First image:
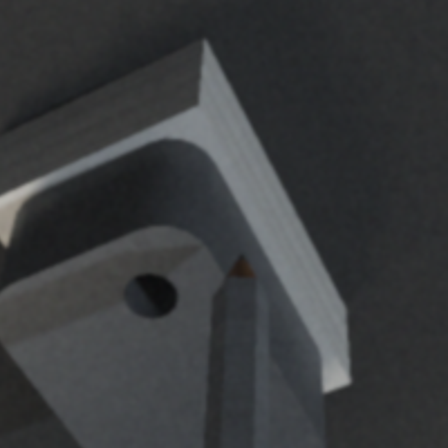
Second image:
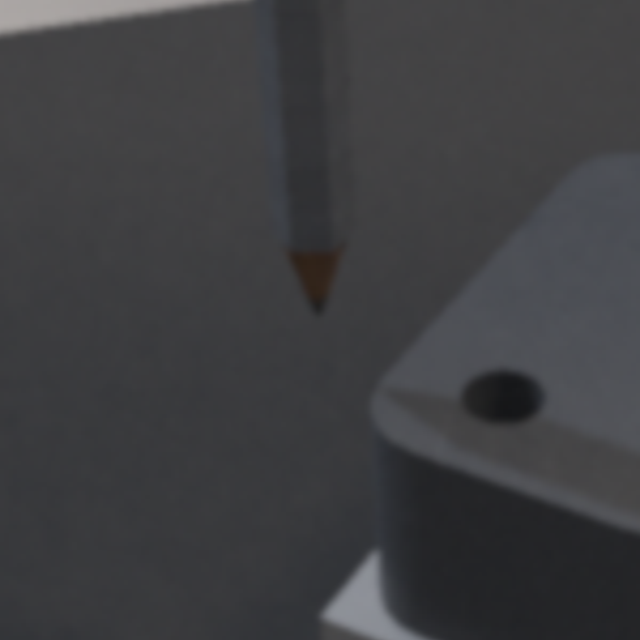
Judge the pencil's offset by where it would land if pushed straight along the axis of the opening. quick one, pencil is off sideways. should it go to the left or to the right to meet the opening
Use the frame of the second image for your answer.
to the right
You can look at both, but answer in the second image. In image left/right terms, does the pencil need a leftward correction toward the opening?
No
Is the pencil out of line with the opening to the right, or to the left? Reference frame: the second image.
left
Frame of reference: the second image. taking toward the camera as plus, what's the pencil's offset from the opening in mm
-6 mm
